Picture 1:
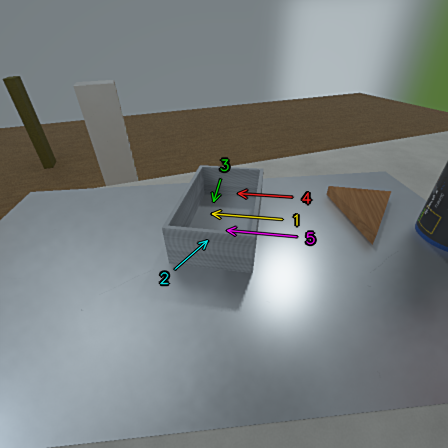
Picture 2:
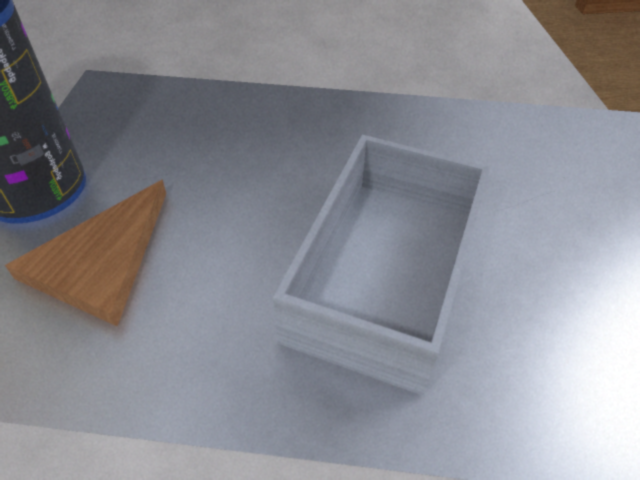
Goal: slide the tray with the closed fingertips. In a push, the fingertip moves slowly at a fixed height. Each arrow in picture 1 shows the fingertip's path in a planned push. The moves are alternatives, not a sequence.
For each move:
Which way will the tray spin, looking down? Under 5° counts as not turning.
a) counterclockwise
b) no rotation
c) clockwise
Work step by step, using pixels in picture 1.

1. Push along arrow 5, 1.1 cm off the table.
Center of mass: [222, 214]
Path: [296, 236] to [227, 230]
Looking along the push, its line passes 2.1 cm left of the center of mass.
Pushing on the left turns it clockwise.
Answer: c

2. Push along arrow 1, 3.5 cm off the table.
Center of mass: [222, 214]
Path: [282, 219] to [212, 213]
Looking along the push, its line passes 2.9 cm left of the center of mass.
Pushing on the left turns it clockwise.
Answer: c
